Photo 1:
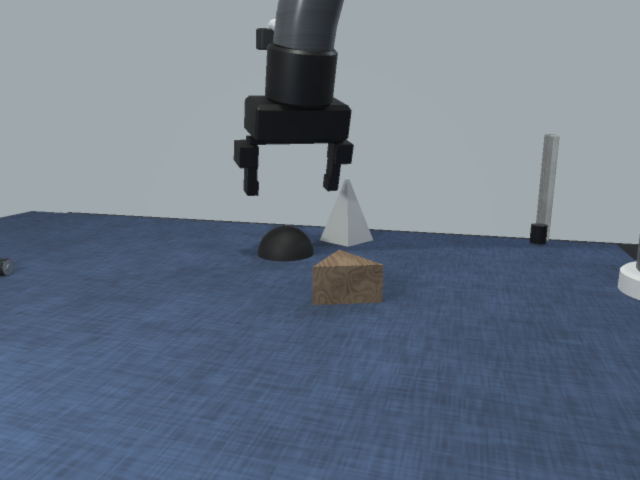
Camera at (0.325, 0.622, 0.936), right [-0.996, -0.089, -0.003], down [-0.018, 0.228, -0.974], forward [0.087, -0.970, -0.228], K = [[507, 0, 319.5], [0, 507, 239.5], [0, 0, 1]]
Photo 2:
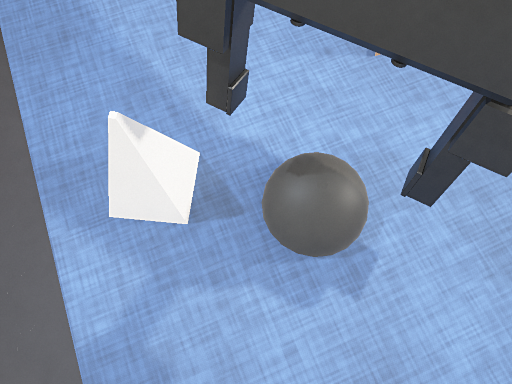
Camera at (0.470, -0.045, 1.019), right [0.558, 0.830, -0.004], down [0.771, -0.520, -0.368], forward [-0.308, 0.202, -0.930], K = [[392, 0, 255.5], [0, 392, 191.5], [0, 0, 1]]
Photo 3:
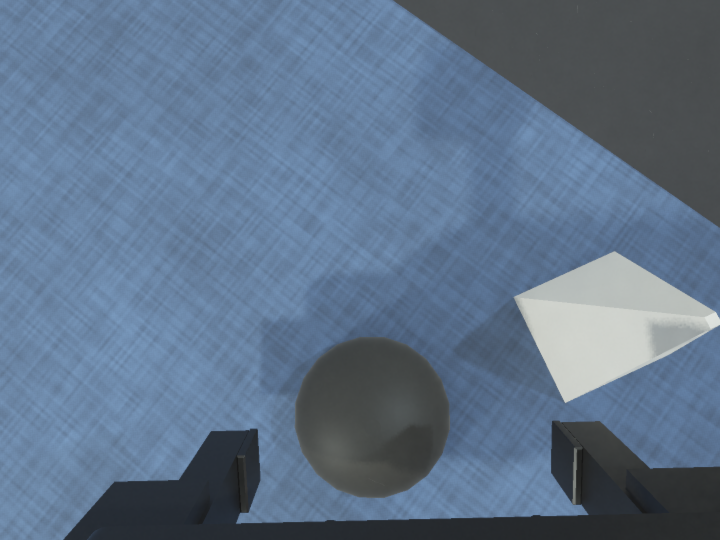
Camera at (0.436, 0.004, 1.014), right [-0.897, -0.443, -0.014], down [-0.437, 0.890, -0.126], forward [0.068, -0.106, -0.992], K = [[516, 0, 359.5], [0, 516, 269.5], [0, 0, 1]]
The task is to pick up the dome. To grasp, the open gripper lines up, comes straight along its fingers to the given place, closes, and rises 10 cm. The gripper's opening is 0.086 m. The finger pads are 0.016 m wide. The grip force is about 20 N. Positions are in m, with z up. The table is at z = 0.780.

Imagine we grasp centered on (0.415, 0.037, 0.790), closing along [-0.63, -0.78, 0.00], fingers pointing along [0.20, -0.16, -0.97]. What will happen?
It's held firmly, and lifts cleanly.
